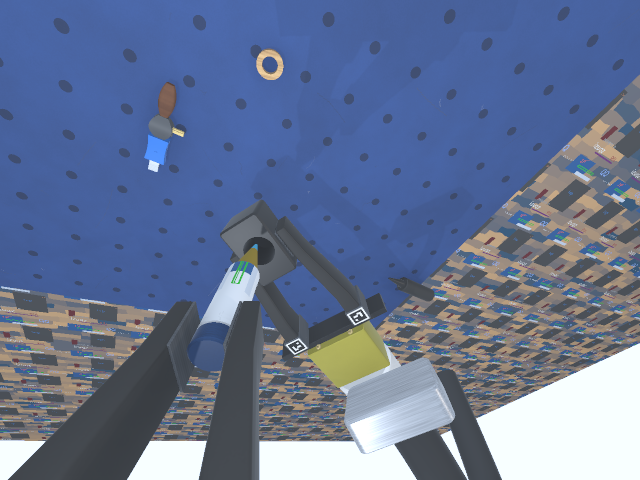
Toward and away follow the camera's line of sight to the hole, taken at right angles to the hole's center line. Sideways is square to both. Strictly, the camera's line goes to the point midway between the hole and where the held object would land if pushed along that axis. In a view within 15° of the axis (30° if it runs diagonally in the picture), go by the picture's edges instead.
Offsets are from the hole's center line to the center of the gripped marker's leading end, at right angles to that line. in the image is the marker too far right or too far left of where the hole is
too far left
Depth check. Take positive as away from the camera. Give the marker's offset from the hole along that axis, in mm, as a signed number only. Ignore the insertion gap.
-9
